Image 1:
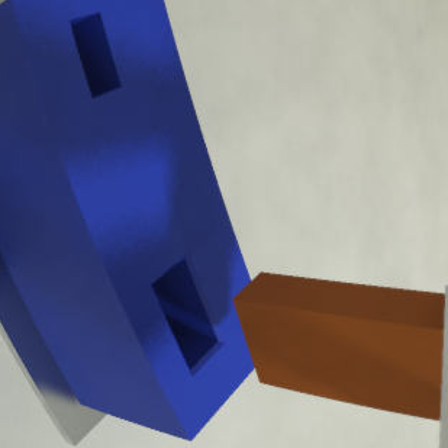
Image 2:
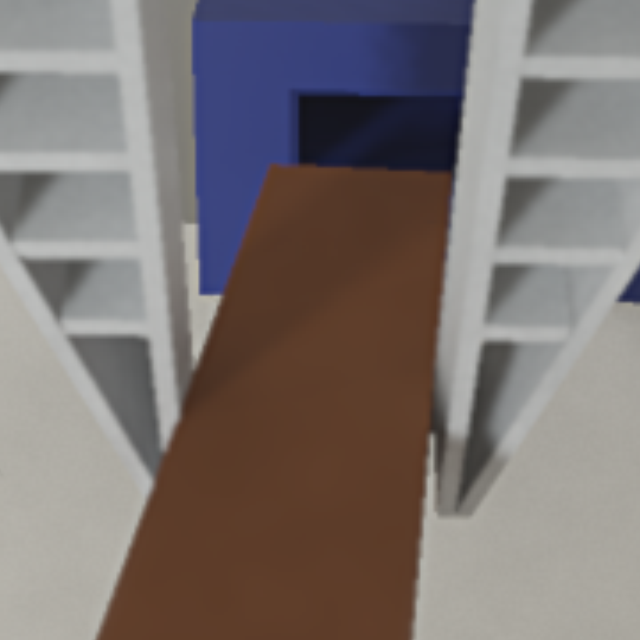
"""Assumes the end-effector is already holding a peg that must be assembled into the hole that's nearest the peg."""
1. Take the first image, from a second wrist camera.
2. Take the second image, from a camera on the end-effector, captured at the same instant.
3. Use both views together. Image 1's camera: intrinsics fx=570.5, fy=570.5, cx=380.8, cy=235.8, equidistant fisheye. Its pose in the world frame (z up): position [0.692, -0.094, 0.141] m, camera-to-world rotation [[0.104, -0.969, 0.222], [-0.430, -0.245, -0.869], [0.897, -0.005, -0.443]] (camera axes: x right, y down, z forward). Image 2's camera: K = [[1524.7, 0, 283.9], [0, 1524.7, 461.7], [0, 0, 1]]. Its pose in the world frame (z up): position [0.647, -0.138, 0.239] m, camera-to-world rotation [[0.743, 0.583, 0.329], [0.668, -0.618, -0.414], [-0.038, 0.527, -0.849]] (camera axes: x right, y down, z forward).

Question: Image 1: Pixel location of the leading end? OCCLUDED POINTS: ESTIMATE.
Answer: [259, 328]
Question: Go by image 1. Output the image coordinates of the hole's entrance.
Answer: [189, 315]
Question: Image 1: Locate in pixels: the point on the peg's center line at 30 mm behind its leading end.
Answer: [392, 351]
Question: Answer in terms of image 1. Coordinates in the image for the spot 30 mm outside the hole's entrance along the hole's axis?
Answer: [300, 327]
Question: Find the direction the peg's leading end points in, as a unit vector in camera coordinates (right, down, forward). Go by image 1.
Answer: [-0.91, -0.07, 0.40]
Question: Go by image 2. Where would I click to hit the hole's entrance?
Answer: [385, 140]
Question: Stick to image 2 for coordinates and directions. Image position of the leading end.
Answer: [359, 208]
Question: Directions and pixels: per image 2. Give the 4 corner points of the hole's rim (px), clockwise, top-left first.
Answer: [298, 96], [477, 99], [471, 183], [297, 180]
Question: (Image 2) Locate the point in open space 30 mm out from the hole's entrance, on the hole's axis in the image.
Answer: [390, 233]
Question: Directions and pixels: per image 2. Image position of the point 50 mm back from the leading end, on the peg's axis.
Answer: [314, 417]
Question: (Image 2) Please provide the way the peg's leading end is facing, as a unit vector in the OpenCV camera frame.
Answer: [0.13, -0.53, 0.84]
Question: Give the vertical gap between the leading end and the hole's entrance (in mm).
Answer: 17.0 mm
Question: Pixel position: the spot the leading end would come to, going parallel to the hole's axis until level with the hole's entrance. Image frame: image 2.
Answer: [358, 158]
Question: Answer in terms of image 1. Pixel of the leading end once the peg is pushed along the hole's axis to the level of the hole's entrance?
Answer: [201, 321]
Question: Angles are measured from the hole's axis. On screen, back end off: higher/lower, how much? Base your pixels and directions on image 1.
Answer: Lower, 3.7°
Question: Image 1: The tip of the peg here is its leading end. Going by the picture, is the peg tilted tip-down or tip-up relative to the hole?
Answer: tip-up
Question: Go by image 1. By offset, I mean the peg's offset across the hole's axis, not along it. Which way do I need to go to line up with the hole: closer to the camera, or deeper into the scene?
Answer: Closer to the camera.
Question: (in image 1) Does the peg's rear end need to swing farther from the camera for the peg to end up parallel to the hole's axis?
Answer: no
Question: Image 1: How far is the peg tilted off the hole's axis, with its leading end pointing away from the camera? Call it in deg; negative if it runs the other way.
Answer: -3.4
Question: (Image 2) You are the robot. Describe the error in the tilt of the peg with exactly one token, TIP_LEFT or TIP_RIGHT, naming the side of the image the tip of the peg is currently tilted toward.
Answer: TIP_RIGHT
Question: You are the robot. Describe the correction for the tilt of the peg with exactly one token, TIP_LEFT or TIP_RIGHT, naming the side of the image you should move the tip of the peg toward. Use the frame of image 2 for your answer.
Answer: TIP_LEFT
